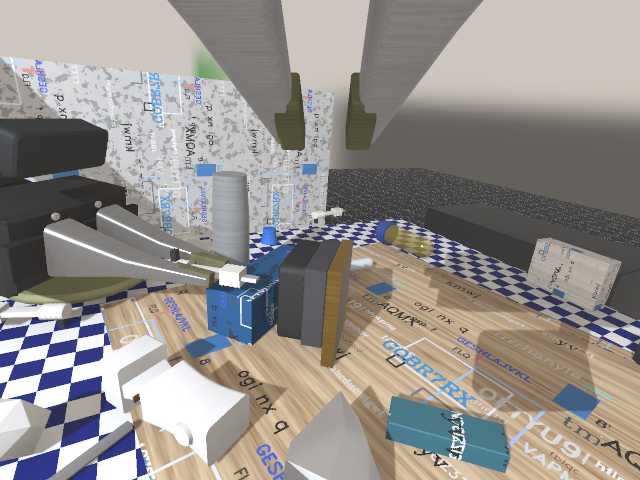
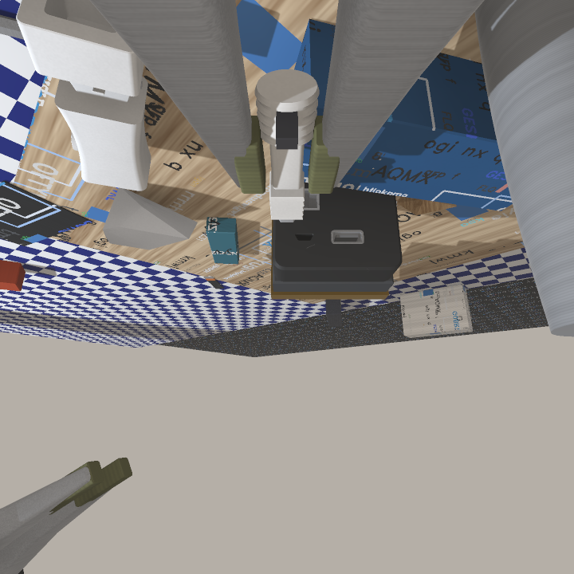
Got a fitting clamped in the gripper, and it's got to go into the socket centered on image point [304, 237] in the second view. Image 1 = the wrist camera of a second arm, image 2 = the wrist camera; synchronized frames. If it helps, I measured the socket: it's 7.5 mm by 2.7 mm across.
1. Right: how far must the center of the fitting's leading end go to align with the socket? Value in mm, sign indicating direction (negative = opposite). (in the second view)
7.5
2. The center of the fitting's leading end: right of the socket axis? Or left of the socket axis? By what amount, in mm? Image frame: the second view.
7.5 mm left
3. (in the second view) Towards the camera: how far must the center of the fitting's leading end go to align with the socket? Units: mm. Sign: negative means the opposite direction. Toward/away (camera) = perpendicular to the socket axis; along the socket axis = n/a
-0.4
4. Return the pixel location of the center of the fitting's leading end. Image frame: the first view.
(257, 279)
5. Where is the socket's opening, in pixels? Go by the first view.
(284, 278)
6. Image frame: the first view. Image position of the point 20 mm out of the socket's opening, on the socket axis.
(255, 273)
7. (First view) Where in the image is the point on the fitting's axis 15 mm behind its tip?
(235, 276)
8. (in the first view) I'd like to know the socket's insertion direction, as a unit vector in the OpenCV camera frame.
[0.98, 0.13, -0.15]
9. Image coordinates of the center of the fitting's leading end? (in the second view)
(287, 219)
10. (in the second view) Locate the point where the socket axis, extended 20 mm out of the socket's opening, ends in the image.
(306, 213)
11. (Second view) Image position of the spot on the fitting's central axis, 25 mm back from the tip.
(287, 182)
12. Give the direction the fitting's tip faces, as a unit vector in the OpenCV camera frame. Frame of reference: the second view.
[0.00, 0.30, 0.95]
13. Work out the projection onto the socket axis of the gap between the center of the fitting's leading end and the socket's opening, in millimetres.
15.4
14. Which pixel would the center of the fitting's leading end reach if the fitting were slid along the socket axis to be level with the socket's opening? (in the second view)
(286, 237)
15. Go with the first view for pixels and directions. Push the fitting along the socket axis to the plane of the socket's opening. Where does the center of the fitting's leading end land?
(280, 282)
